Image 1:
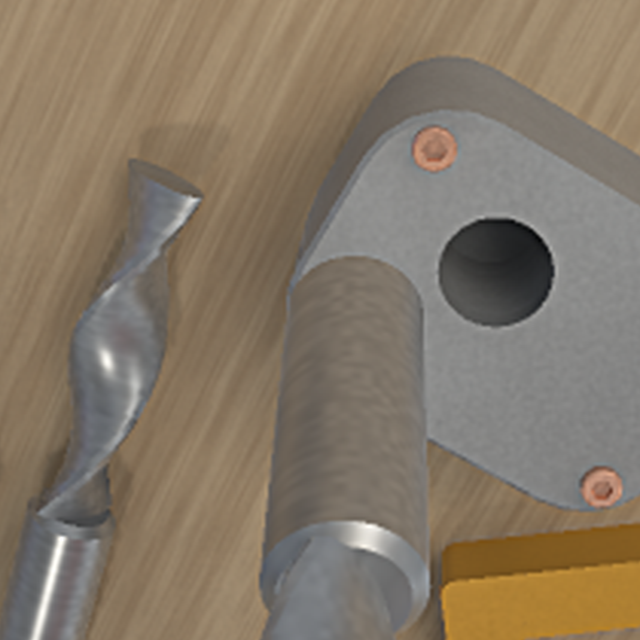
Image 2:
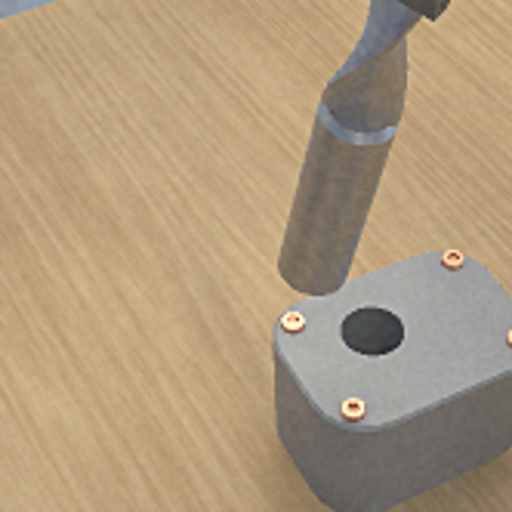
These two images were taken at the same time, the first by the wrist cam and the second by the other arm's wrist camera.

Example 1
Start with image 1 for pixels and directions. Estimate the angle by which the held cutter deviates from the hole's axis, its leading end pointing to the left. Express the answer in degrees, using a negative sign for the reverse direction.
2

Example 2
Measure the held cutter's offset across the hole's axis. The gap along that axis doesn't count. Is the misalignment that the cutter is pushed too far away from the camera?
No

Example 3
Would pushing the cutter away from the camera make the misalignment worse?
No

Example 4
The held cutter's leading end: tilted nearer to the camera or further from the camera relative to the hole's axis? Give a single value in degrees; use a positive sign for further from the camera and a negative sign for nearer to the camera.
-11

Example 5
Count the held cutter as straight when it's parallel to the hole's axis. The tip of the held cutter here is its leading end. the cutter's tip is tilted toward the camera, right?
yes
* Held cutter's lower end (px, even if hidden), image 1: (355, 307)
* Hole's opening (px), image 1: (496, 272)
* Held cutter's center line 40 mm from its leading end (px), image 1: (343, 626)
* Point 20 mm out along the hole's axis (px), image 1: (502, 345)
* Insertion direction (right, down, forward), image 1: [0.03, -0.38, 0.92]
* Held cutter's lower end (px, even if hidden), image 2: (311, 271)
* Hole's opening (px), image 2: (372, 331)
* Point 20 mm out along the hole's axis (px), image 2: (377, 255)
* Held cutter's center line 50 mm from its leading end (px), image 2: (381, 39)
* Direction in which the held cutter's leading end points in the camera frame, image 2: [-0.22, 0.57, 0.79]
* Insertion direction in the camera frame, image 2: [-0.04, 0.65, 0.76]
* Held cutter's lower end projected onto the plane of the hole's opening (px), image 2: (311, 366)
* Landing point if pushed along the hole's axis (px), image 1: (368, 222)
